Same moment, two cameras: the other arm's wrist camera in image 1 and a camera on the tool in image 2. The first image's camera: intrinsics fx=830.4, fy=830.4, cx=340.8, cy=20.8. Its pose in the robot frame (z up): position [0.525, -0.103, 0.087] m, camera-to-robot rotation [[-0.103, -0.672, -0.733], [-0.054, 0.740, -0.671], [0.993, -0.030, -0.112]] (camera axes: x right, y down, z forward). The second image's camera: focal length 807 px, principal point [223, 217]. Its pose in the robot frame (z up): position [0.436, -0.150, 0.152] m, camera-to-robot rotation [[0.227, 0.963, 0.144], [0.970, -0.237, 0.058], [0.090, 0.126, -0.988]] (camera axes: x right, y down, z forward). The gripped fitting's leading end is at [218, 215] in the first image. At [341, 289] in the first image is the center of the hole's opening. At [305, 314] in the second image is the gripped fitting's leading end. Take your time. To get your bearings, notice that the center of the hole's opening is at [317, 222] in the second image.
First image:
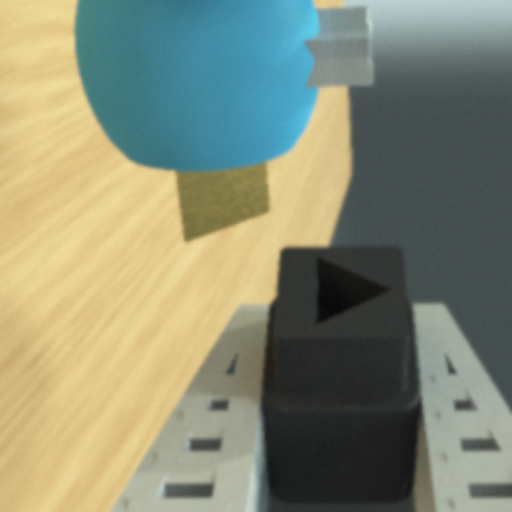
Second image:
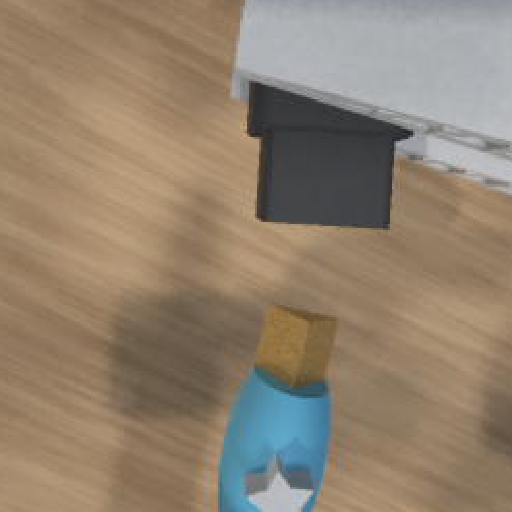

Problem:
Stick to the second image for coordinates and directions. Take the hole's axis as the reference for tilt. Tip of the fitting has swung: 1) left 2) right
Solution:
2
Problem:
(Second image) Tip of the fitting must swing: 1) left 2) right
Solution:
1
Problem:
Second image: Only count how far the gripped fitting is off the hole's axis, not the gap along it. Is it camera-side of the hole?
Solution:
No.
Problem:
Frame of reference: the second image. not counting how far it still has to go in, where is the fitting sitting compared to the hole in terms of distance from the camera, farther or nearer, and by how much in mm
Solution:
farther, 11.0 mm
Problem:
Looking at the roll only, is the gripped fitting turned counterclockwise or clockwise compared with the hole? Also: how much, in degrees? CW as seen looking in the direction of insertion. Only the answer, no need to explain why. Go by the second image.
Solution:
counterclockwise, 1°
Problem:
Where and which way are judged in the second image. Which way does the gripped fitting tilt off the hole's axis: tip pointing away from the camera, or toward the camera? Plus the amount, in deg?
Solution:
toward, 1°
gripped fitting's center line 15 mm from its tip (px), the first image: [201, 61]
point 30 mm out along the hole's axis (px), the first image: [341, 21]
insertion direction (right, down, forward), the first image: [0.00, 0.86, 0.51]
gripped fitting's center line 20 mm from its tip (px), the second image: [264, 488]
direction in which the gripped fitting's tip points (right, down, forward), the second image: [0.22, -0.97, -0.07]
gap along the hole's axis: 10.5 mm
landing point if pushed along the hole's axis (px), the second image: [312, 218]
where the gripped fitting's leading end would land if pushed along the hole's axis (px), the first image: [226, 296]
